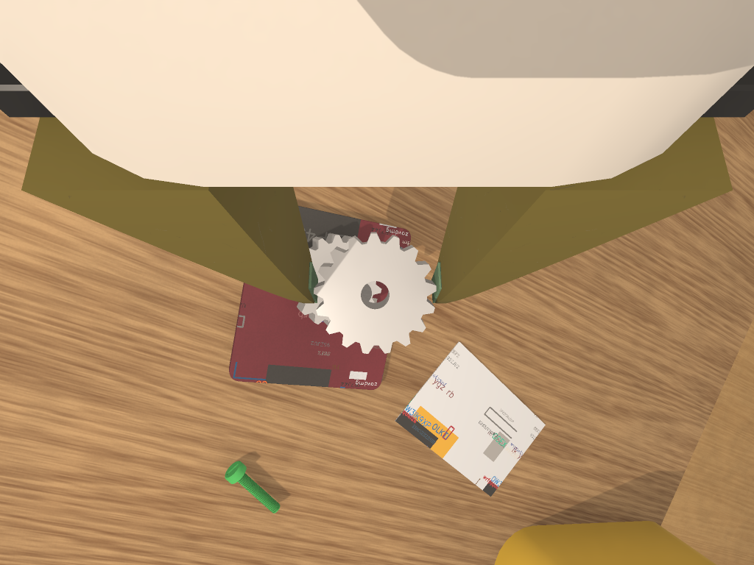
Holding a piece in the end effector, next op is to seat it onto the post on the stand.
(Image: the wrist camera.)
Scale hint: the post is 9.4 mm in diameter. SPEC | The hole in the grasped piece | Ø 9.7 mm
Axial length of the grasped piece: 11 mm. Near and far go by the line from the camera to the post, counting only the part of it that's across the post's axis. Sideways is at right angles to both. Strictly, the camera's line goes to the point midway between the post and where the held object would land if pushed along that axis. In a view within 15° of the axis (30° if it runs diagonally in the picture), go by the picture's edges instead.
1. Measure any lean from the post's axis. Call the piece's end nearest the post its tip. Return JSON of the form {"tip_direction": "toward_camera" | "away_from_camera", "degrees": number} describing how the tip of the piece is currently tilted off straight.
{"tip_direction": "away_from_camera", "degrees": 18.9}

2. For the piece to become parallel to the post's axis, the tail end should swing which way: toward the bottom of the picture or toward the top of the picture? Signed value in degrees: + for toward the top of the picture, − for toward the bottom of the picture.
9.1

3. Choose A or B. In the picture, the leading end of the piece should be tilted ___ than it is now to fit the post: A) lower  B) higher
A

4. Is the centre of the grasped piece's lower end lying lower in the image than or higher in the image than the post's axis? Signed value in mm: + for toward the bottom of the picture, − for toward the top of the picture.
-4

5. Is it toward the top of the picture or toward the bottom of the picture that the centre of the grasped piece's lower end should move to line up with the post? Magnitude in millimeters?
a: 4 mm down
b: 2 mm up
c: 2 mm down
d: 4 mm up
a
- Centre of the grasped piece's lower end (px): (375, 289)
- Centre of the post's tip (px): (360, 293)
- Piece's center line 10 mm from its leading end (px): (375, 294)
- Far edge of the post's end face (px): (370, 299)
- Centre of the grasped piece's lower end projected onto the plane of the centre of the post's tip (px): (364, 284)
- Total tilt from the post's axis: 20.9°
